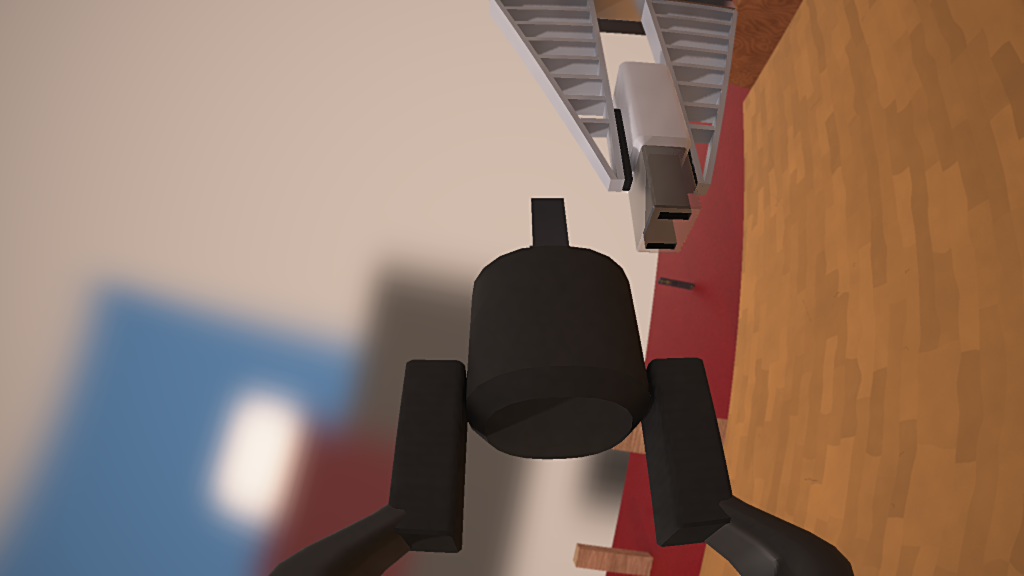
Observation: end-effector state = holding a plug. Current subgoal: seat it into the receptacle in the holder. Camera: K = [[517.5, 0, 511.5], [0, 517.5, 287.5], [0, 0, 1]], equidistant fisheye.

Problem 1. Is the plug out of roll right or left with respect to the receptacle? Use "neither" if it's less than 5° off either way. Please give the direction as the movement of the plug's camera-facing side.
neither

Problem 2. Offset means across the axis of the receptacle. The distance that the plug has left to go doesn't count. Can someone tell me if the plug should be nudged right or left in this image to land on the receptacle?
It should be nudged right.

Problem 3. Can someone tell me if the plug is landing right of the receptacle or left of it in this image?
It's landing left of it.

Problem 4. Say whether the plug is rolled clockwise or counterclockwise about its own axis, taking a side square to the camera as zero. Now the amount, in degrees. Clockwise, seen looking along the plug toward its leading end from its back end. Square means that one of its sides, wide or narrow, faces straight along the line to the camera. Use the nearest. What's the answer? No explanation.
Clockwise, 6°

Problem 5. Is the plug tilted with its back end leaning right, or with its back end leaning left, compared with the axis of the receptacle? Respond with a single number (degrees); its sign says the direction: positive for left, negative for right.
-3

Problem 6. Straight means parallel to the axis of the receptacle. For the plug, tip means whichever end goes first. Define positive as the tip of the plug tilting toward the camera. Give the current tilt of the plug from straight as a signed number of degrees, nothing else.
-14

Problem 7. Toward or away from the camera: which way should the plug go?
Away from the camera

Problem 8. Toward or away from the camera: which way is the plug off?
Toward the camera

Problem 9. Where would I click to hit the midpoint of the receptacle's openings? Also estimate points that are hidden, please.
x=667, y=231

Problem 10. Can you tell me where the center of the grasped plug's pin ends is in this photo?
x=545, y=224

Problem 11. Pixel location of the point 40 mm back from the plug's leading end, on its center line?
x=556, y=400

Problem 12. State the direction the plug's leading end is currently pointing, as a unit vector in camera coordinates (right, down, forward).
[0.00, -0.75, 0.67]

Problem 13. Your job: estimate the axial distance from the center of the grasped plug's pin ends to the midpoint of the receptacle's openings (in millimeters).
6.3 mm

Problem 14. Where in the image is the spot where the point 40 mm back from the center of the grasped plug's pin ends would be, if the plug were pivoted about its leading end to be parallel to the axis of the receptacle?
x=551, y=422

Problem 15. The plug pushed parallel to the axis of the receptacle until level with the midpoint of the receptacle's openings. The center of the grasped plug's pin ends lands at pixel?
x=544, y=199

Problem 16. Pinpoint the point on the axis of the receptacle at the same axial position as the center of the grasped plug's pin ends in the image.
x=671, y=254
